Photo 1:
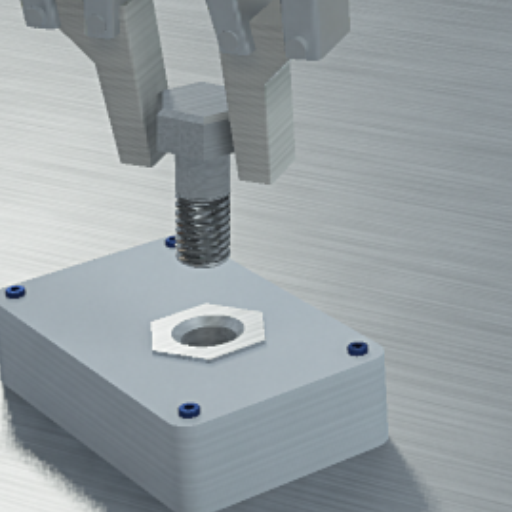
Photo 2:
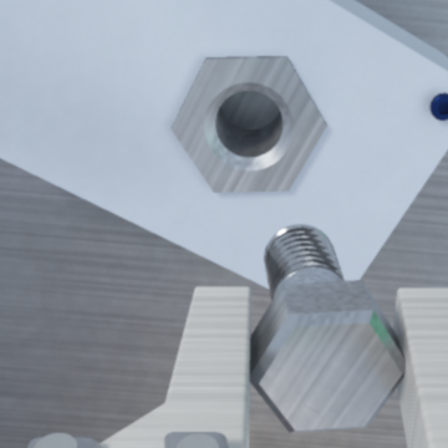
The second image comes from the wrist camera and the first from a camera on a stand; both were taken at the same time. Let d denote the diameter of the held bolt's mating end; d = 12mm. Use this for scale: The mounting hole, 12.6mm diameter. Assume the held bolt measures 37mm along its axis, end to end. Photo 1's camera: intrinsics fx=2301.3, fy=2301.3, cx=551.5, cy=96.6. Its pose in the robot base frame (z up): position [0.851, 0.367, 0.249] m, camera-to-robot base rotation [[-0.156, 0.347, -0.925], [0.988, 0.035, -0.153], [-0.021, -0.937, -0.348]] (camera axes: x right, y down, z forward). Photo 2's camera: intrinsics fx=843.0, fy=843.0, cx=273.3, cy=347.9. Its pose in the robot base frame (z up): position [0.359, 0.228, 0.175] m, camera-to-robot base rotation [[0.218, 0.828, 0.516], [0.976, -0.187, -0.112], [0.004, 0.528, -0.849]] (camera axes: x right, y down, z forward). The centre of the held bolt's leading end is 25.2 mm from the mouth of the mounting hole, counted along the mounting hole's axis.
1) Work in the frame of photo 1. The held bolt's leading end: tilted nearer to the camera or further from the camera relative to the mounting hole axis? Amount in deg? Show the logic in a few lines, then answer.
If it were straight, the held bolt would be seen about 66° from end-on
It's seen about 63° from end-on
Its back end leans 66 - 63 = 3° nearer to the camera, so its leading end points further from the camera
Final answer: Further, 3°
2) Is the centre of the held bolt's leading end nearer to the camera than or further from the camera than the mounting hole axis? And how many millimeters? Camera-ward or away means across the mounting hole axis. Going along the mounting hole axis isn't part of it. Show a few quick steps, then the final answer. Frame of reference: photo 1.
Photo 1: leading end at (202, 256), mounting hole at (207, 330)
Photo 2: leading end at (298, 255), mounting hole at (249, 127)
Let g be the gap along the axis, d the offset away from photo 1's camera, and s the offset to the right in photo 1
s ≈ 0.2 mm
In photo 1 it looks 15.7 mm out along the axis: 0.9 g + 0.43 d = 15.7
In photo 2 it looks 19.8 mm out along the axis: 0.3 g - 0.77 d - 0.57 s = 19.8
Solving: g = 25.1 mm, d = -16.1 mm
Final answer: Nearer, 16.1 mm
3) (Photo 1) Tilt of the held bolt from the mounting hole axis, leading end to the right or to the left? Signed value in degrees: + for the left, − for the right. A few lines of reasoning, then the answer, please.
Leading end at (202, 256)
30 mm back along its center line: (202, 128)
If it were straight, that would be at (192, 125)
The difference has a component of 10.0 px to the right
At about 4.85 px/mm, that's 10.0 / 4.85 = 2.1 mm
Its back end leans asin(2.1 / 30) = 4° that way, so its leading end points to the left
Final answer: 4
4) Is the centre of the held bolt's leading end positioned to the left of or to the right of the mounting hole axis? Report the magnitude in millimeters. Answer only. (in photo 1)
Right, 0.2 mm
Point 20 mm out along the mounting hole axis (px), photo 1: (201, 248)
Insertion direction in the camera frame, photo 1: [0.02, 0.94, 0.35]
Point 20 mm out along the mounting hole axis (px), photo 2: (246, 165)
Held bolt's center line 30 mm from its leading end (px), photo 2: (323, 351)
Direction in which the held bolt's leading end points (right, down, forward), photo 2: [-0.09, -0.53, 0.84]
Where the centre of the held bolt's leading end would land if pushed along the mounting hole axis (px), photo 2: (295, 198)
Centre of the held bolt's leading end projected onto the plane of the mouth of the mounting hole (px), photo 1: (211, 362)
